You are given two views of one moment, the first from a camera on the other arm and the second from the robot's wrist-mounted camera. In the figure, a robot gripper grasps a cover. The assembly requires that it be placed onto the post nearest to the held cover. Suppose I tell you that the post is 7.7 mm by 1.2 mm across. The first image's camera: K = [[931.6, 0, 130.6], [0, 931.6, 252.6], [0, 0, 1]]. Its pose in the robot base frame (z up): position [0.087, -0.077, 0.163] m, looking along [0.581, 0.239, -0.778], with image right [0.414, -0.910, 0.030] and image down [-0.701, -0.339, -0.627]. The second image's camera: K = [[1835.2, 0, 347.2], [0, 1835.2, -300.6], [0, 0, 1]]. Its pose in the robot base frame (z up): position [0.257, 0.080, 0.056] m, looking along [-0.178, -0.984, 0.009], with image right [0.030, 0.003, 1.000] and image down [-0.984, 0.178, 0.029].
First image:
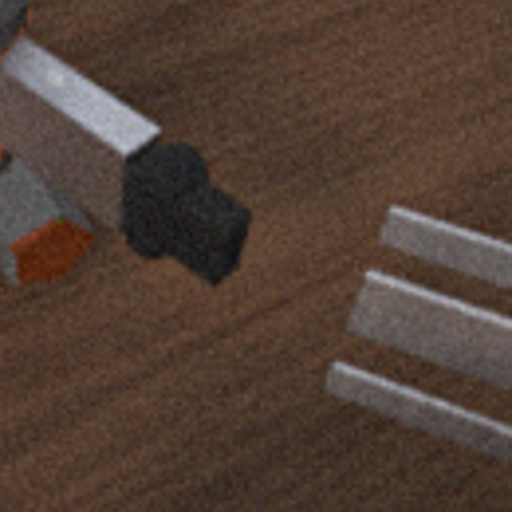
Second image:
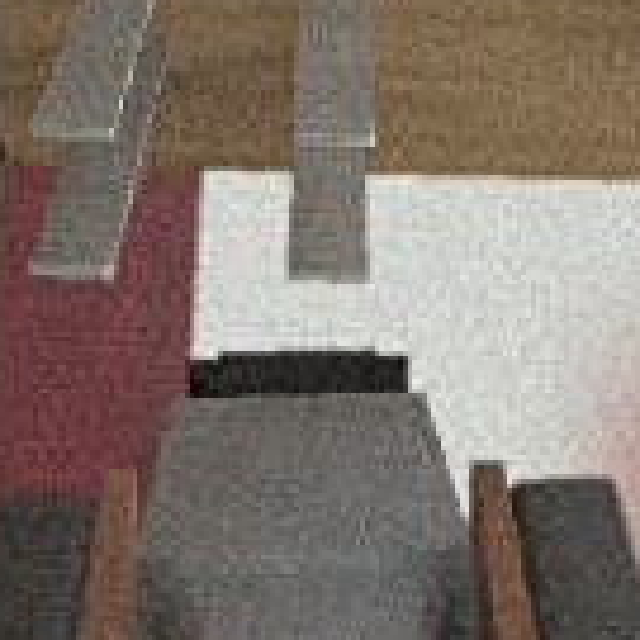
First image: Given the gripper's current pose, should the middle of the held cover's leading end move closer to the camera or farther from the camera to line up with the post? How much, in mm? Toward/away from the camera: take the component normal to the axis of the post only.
2 mm closer
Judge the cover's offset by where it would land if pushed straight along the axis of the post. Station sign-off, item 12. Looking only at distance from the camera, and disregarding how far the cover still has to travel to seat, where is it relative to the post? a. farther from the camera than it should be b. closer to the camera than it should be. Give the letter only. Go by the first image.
a
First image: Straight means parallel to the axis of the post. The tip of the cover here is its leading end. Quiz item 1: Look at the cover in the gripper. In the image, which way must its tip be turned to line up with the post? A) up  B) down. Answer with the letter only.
A
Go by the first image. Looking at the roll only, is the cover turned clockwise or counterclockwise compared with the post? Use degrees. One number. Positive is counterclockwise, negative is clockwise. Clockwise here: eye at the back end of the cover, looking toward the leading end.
2
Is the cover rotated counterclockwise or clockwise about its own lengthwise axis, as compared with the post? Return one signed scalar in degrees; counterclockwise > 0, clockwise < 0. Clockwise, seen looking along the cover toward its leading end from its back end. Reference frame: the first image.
2
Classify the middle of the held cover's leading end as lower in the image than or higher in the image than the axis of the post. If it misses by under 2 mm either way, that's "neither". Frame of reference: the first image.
neither
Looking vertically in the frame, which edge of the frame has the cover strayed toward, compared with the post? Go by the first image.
The bottom edge
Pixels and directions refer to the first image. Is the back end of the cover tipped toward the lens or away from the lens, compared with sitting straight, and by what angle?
Away from the lens, 11°
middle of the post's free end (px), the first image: (360, 288)
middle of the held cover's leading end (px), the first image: (233, 251)
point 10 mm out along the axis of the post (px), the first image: (294, 264)
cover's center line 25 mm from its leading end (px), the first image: (112, 165)
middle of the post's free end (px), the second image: (327, 278)
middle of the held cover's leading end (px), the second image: (298, 390)
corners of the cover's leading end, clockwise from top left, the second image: (217, 350), (377, 346), (379, 430), (218, 434)
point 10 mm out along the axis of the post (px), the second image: (326, 335)
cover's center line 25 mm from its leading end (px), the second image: (301, 477)
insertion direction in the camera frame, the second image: [0.00, -0.18, 0.98]
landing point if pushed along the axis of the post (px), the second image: (302, 274)
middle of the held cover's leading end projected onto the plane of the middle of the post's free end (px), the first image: (358, 296)
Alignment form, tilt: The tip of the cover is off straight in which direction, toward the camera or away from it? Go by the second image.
The tip is off straight by 18° away from the camera.
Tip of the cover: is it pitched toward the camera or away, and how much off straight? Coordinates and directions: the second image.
Away, 18°
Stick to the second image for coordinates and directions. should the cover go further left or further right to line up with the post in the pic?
further right
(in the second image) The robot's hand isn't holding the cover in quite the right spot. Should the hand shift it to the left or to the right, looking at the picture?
It should shift it to the right.
